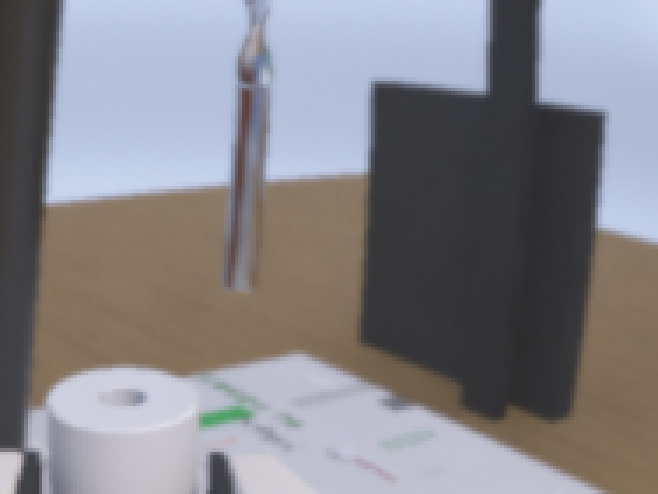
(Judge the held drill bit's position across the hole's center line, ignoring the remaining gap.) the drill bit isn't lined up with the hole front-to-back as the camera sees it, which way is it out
back, away from the camera
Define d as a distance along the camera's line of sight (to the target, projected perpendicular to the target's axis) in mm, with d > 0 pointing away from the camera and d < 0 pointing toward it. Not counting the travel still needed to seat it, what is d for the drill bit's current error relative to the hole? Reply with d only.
10.3
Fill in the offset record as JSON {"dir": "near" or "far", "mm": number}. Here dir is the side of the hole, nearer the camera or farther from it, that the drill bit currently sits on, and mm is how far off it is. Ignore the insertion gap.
{"dir": "far", "mm": 10.3}
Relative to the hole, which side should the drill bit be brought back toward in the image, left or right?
Left
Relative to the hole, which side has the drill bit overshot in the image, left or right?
Right
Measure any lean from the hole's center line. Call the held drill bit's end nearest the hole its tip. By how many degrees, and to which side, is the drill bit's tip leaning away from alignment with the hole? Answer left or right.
3 degrees, left
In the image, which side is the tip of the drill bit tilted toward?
Left
